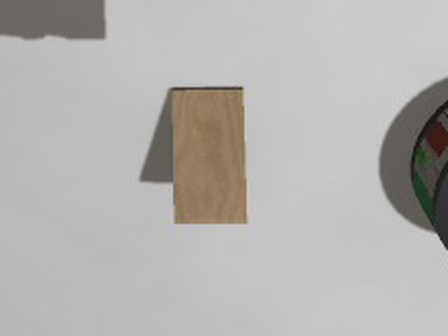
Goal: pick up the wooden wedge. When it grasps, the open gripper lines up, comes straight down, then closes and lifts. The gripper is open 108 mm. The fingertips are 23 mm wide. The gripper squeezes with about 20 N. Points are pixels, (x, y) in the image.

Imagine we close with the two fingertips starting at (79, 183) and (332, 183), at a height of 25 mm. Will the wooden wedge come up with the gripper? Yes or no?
Yes
